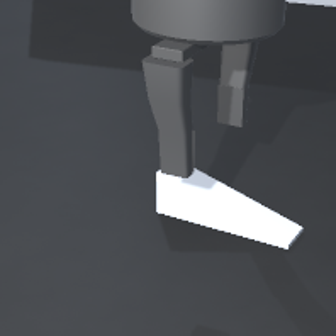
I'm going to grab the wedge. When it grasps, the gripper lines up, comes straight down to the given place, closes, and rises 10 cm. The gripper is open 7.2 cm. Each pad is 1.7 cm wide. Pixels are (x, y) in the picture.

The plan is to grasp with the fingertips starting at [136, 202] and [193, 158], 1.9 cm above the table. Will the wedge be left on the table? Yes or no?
No
